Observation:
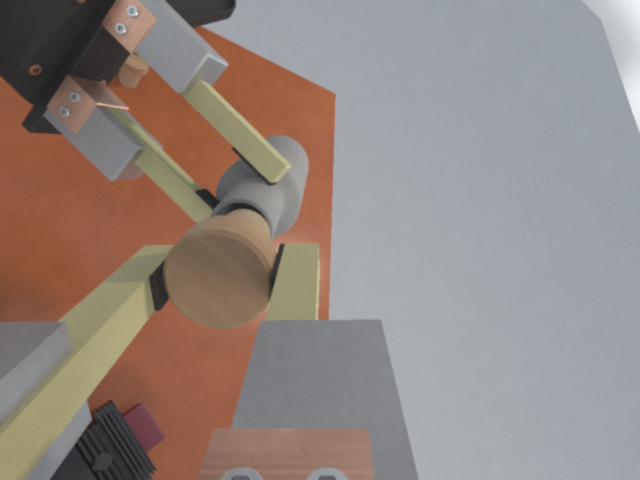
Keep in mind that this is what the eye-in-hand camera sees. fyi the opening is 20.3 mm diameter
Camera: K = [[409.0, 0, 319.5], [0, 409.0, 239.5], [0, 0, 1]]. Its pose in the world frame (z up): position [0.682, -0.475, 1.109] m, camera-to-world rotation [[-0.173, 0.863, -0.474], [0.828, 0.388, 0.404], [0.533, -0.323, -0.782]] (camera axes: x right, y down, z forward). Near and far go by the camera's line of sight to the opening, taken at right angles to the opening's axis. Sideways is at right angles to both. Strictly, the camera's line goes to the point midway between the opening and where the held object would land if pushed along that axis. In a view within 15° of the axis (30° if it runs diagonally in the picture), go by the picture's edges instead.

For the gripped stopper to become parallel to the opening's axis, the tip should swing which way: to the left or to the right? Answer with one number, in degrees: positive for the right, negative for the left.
0
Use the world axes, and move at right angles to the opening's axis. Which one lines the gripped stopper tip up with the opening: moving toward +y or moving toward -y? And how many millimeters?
-y, 2 mm
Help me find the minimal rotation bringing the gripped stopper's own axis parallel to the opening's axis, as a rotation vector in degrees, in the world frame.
[0, 0, 0]
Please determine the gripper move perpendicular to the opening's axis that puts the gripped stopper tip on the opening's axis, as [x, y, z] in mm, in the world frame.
[2.3, -1.8, -3.5]
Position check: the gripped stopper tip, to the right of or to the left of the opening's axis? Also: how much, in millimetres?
Right, 2 mm
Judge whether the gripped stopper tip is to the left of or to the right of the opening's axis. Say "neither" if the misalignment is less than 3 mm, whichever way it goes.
neither
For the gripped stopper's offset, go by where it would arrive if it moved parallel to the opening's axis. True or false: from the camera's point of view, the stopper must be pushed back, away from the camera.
True
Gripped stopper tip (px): [244, 233]
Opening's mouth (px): [240, 229]
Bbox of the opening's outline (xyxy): [212, 202, 269, 255]
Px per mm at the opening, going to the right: 2.8
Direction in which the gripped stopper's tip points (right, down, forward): [0.01, -0.35, 0.94]
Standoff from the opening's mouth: 12 mm
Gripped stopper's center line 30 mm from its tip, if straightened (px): [223, 272]
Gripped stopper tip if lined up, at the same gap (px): [233, 241]
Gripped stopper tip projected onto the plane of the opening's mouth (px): [250, 222]
